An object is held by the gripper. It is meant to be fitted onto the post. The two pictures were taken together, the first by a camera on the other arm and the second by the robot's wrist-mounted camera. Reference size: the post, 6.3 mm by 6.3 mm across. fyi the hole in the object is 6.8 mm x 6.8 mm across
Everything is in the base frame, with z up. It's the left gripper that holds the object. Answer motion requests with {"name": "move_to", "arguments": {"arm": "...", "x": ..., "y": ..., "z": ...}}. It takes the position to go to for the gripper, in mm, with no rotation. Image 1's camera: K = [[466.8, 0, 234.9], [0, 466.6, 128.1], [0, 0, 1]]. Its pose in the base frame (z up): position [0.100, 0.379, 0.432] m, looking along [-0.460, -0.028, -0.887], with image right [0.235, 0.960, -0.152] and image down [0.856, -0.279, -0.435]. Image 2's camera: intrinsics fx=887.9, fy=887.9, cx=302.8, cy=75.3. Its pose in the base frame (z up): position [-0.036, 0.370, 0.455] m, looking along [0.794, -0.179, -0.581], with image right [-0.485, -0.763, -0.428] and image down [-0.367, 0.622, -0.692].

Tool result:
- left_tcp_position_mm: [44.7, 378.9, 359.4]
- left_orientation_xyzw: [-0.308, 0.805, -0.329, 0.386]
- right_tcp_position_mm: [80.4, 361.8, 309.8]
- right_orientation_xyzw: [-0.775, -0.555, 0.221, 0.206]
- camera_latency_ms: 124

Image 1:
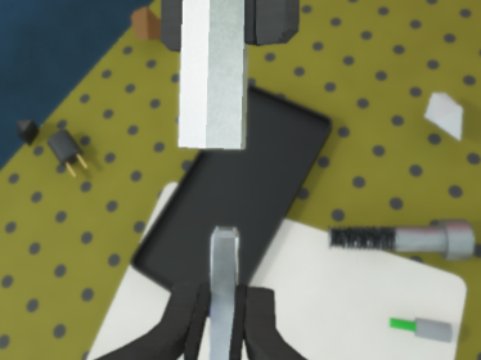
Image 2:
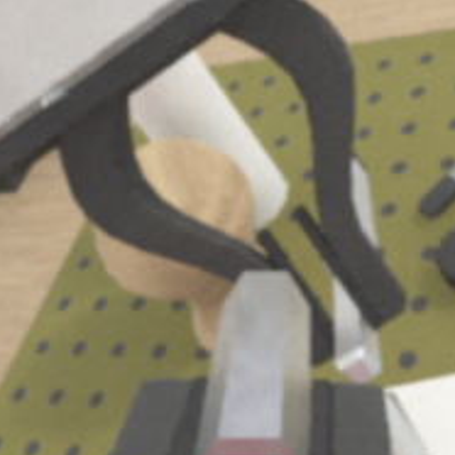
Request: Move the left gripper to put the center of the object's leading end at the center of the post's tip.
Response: {"name": "move_to", "arguments": {"arm": "left", "x": 50.4, "y": 373.9, "z": 325.1}}

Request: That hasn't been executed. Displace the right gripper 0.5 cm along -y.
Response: {"name": "move_to", "arguments": {"arm": "right", "x": 80.4, "y": 356.8, "z": 309.8}}
